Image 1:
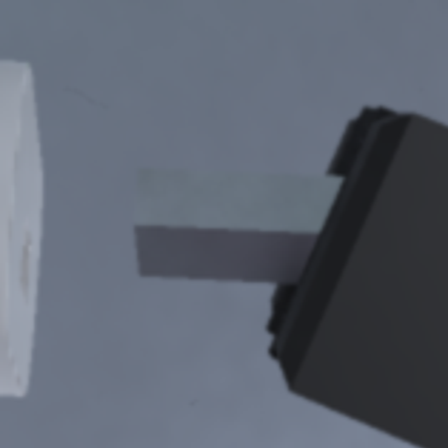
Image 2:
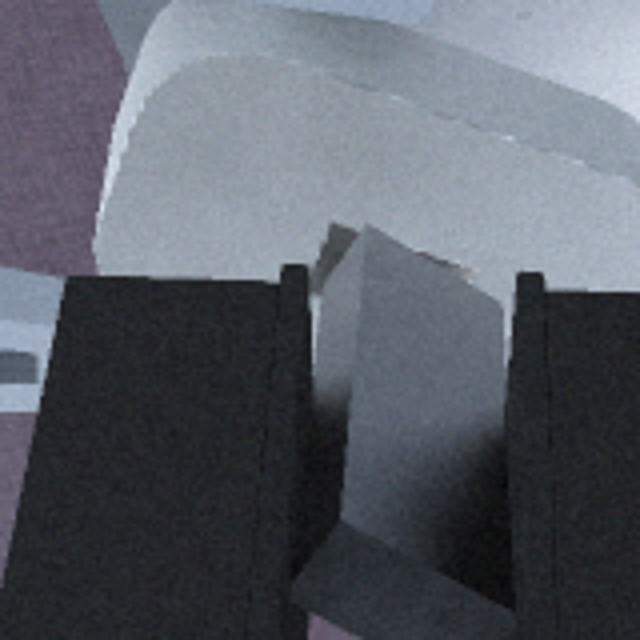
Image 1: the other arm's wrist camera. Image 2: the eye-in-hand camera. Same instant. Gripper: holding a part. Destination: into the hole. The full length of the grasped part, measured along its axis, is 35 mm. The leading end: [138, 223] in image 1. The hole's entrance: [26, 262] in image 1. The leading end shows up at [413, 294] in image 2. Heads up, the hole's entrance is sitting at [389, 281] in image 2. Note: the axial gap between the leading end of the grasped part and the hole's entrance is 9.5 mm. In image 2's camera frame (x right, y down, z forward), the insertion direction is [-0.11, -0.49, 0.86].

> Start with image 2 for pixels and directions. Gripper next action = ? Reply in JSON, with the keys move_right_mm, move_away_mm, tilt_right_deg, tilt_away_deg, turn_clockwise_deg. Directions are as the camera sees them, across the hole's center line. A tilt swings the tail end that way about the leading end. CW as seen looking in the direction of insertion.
{"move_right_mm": -1.4, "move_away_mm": 3.7, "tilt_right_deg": 5, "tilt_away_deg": 2, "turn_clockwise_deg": -11}

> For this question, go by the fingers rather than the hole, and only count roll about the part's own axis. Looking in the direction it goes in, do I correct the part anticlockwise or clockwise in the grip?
anticlockwise
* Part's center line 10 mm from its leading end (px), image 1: [256, 229]
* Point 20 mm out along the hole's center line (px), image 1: [258, 277]
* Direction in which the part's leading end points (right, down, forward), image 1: [-0.98, -0.05, 0.17]
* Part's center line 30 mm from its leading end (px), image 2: [405, 555]
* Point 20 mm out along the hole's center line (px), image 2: [411, 430]
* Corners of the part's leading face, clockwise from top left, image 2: [366, 222], [502, 303], [457, 363], [323, 285]
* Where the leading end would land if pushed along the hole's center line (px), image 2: [402, 231]
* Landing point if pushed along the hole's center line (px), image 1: [29, 216]

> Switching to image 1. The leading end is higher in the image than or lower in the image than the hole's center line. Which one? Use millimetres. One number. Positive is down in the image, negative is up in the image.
-4

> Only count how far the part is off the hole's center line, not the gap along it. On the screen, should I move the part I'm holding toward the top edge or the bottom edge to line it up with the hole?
bottom
